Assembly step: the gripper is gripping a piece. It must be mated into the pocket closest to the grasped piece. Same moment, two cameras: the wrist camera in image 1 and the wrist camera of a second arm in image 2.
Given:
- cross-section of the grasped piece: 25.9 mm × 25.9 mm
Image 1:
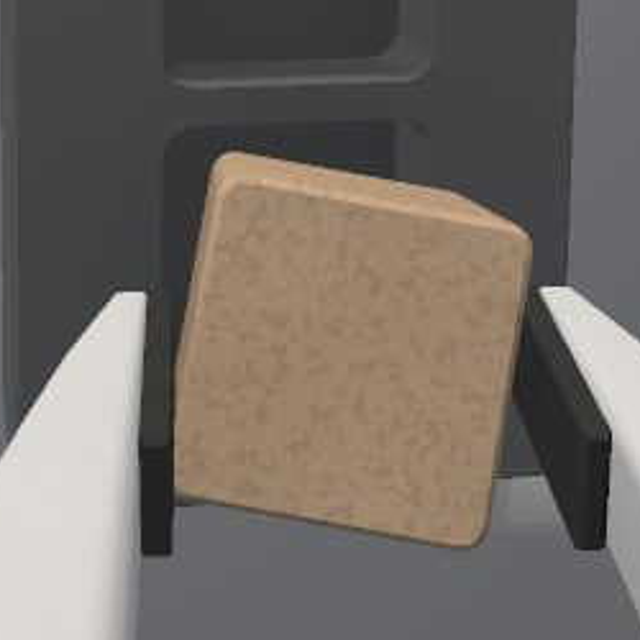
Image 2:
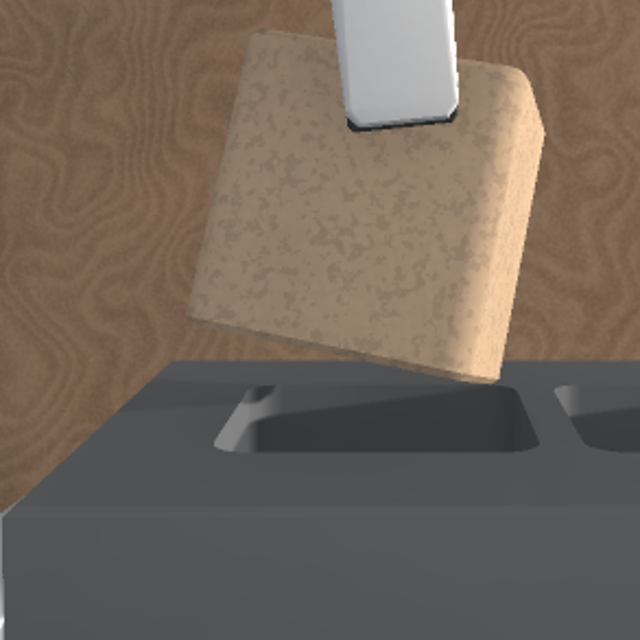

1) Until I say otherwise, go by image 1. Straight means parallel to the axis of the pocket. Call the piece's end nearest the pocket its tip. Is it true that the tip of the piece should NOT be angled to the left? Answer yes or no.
no
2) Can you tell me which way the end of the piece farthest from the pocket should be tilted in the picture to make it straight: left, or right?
Right
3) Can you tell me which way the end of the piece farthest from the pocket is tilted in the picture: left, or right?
Left
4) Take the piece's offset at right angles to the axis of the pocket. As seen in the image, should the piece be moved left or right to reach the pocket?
Left
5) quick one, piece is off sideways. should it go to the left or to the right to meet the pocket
to the left
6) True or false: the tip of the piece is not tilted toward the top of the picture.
True
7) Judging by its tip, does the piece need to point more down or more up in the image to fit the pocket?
up
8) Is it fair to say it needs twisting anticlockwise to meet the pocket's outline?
Yes
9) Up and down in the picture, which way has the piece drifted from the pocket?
Down
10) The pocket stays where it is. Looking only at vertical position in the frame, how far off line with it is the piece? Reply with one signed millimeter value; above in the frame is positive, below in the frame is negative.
-2.6 mm
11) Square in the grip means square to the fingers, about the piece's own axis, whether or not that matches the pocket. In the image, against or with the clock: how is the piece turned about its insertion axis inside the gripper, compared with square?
with the clock
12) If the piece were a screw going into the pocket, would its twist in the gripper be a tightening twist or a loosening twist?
It would be a tightening twist of 11 degrees.
